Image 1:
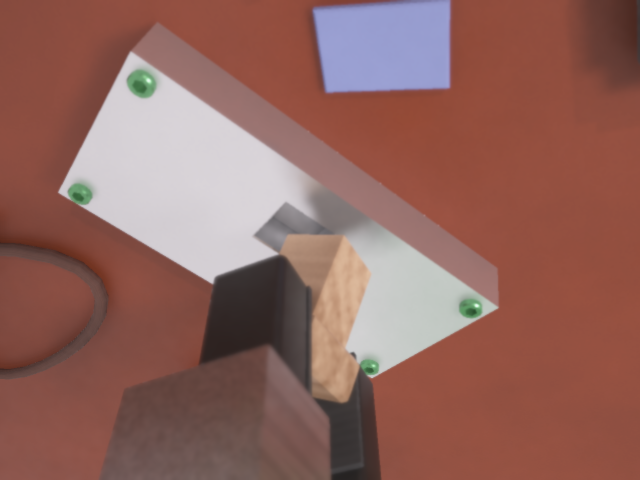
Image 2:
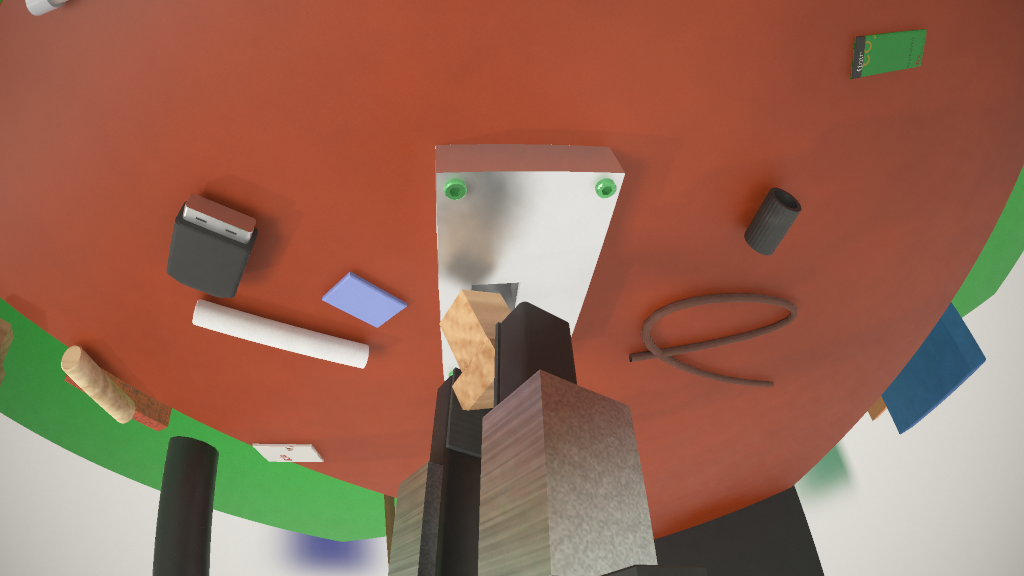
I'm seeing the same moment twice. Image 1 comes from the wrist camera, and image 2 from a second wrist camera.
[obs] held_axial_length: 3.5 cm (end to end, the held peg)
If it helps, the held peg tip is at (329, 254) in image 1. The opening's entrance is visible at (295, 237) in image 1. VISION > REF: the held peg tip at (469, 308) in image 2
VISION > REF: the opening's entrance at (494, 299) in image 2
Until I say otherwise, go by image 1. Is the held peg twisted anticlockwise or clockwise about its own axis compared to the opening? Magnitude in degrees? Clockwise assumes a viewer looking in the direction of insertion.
30° clockwise
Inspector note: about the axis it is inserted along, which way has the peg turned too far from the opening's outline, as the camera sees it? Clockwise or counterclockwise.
clockwise
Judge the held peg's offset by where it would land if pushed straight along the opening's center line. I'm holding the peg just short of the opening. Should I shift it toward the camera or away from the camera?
I should shift it away from the camera.
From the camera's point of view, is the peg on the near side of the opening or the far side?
The near side.
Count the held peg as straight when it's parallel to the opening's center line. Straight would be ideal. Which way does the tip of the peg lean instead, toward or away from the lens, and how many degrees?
Toward the lens, 16°
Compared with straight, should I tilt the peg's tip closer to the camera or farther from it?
Farther from the camera.
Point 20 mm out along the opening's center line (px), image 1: (277, 290)
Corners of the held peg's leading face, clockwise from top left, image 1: (287, 234), (343, 234), (371, 273), (317, 270)
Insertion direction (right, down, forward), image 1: [0.19, -0.69, 0.70]
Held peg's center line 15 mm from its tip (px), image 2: (487, 341)
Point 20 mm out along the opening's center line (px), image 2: (501, 343)
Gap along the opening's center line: 9.0 mm
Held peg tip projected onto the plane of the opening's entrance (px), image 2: (467, 289)
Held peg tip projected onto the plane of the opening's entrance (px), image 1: (335, 231)
